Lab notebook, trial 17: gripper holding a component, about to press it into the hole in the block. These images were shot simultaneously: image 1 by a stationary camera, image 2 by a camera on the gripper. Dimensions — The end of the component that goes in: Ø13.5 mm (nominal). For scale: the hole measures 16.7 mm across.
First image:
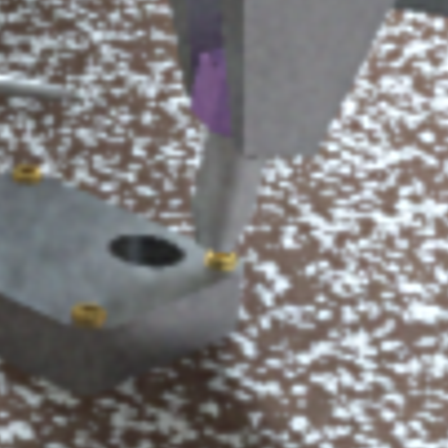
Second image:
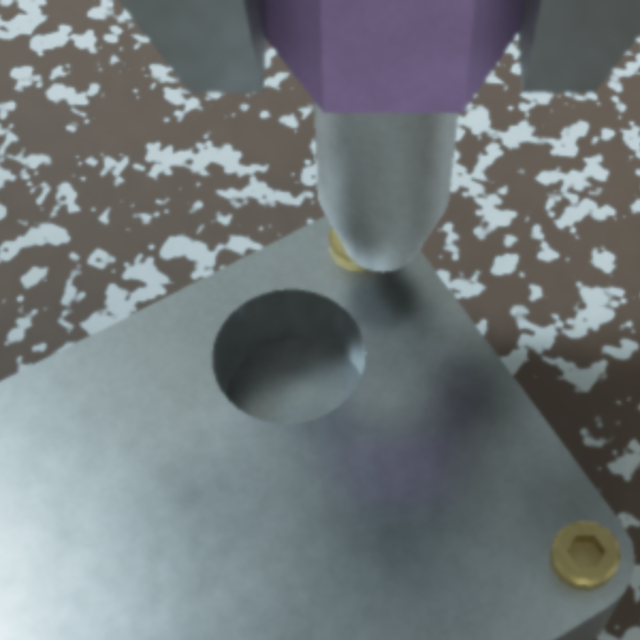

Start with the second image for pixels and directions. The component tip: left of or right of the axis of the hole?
Right
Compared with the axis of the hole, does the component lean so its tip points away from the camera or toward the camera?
Toward
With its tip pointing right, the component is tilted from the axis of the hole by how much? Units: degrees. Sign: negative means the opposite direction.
-2
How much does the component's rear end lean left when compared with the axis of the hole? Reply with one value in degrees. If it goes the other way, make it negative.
-2
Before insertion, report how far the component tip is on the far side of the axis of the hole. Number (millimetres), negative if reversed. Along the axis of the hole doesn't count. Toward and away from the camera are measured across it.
10
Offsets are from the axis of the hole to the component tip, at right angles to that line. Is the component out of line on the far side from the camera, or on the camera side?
On the far side from the camera, 10 mm.
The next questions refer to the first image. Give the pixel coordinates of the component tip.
(213, 244)
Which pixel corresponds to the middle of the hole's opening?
(146, 250)
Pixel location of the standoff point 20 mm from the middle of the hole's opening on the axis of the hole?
(157, 163)
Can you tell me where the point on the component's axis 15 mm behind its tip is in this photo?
(229, 179)
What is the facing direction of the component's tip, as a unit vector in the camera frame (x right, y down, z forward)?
[-0.20, 0.94, 0.28]
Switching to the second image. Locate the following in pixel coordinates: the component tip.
(381, 240)
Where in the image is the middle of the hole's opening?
(288, 355)
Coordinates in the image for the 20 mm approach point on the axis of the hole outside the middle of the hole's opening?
(271, 249)
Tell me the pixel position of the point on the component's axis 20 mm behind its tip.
(387, 100)
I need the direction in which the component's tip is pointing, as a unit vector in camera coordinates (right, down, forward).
[-0.03, 0.45, 0.89]
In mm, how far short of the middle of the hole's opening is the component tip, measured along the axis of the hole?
6 mm
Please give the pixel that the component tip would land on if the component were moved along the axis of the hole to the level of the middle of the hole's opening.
(382, 270)
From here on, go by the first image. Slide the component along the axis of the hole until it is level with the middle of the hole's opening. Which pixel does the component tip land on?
(210, 269)
